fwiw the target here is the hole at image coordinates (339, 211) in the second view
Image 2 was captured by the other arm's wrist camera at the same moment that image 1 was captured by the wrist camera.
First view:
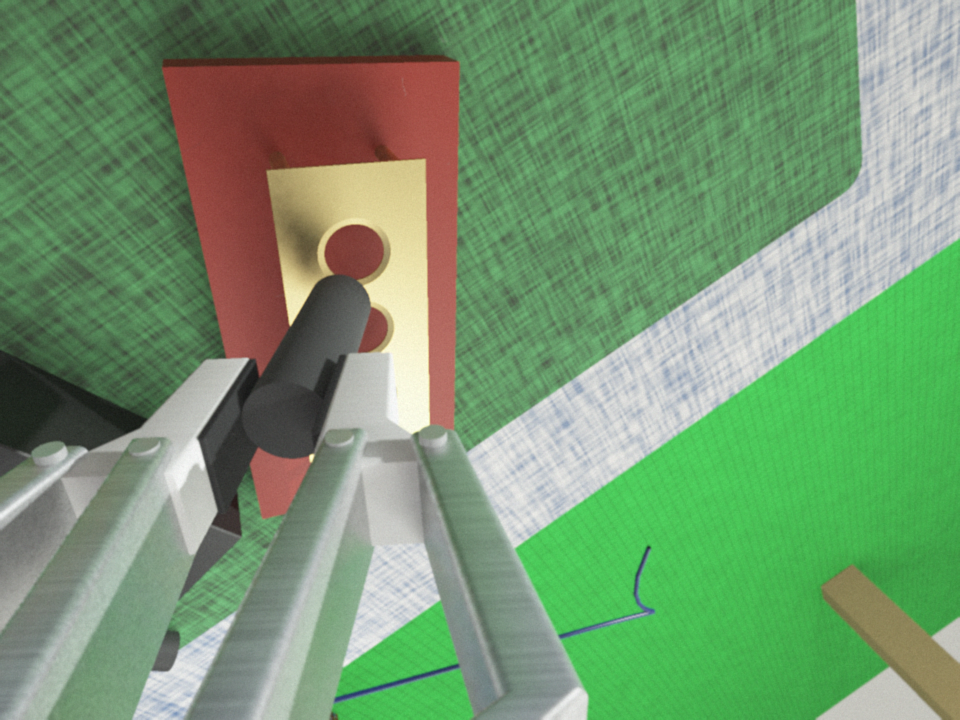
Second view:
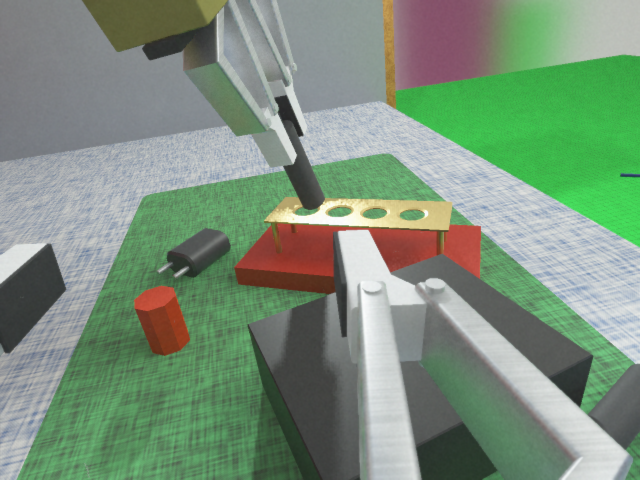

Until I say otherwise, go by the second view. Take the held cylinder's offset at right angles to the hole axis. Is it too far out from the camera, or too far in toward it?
Too far in toward the camera, 1.2 mm.

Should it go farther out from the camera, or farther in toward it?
Farther out from the camera, 1.2 mm.

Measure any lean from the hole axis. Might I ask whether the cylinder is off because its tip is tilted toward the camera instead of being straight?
No

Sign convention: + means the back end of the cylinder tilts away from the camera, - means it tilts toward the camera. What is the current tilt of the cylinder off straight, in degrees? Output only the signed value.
-16

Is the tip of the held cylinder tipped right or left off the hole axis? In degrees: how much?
right, 13°

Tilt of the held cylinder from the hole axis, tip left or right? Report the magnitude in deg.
right, 13°
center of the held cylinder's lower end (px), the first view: (340, 303)
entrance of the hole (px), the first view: (361, 331)
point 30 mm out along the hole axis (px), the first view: (384, 380)
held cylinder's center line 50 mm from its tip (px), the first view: (304, 383)
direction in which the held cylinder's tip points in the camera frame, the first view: [-0.04, -0.44, 0.90]
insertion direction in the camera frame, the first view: [-0.37, -0.52, 0.77]
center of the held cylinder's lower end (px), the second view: (313, 201)
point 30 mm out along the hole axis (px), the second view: (335, 174)
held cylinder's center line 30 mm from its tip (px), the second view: (299, 171)
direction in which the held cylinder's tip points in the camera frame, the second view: [0.32, 0.65, 0.68]
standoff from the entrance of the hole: 11.1 mm
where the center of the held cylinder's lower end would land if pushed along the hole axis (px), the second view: (315, 214)
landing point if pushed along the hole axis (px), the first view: (333, 287)

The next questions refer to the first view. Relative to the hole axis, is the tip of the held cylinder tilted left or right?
right
